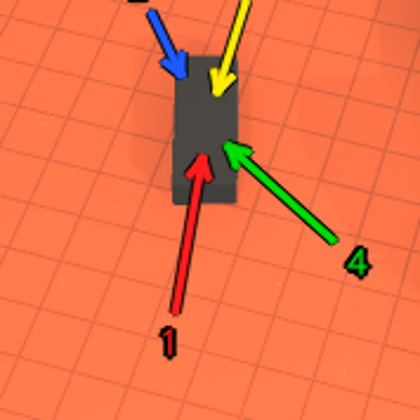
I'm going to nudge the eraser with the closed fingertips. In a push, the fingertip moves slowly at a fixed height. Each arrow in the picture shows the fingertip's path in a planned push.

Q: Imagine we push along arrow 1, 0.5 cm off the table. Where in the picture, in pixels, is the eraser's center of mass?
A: (205, 128)

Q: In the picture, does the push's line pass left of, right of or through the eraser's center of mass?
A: Through it

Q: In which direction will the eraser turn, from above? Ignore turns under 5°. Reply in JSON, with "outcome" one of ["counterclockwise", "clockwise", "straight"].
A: {"outcome": "straight"}
